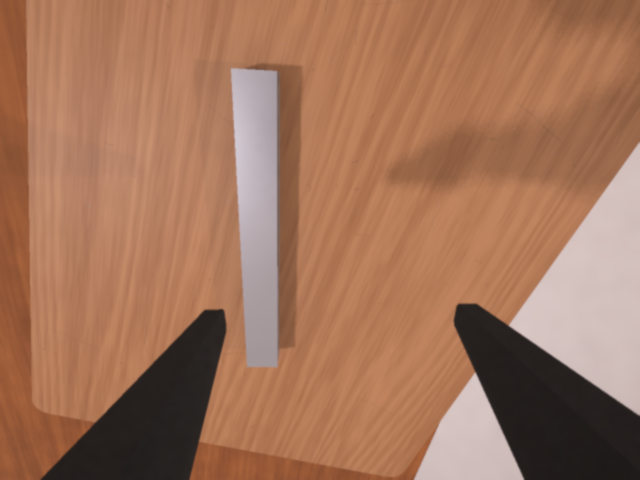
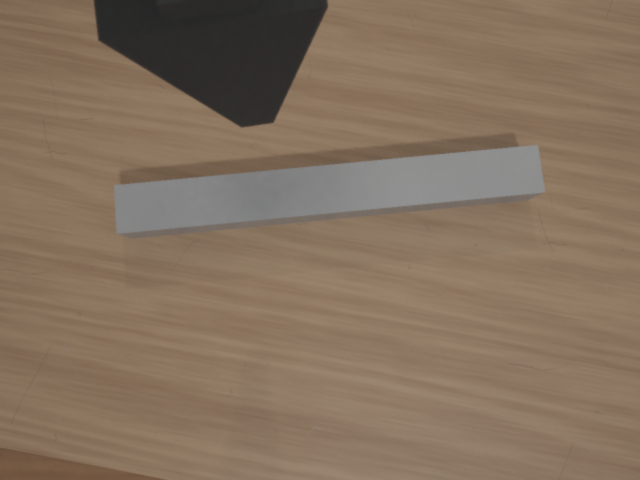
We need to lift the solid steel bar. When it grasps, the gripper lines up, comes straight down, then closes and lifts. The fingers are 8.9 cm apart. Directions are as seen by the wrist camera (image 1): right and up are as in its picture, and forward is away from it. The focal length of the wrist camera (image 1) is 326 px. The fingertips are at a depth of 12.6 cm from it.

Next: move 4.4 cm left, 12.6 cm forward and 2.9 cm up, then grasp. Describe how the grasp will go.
It's held firmly, and lifts cleanly.
